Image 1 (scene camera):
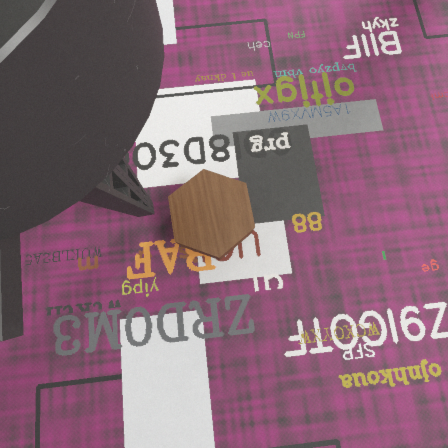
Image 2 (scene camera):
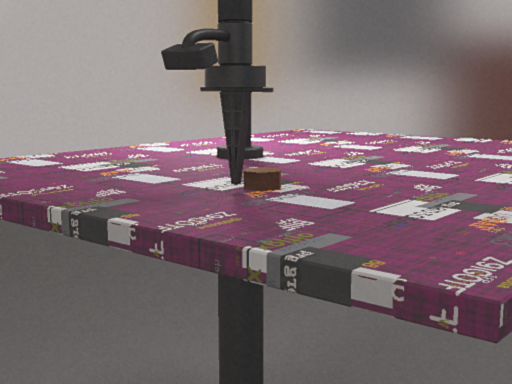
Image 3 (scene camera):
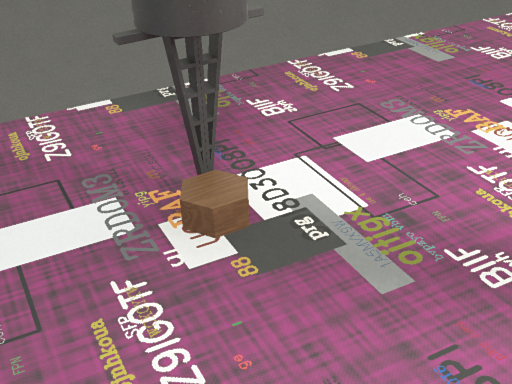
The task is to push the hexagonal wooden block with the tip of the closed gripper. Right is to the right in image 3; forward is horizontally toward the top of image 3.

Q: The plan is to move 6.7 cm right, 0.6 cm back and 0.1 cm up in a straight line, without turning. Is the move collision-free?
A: Yes.
